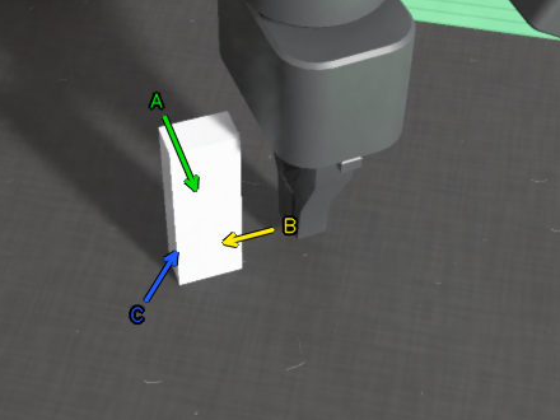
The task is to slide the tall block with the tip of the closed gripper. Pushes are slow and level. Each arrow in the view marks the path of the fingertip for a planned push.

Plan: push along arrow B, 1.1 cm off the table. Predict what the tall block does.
It slides along with almost no turn.
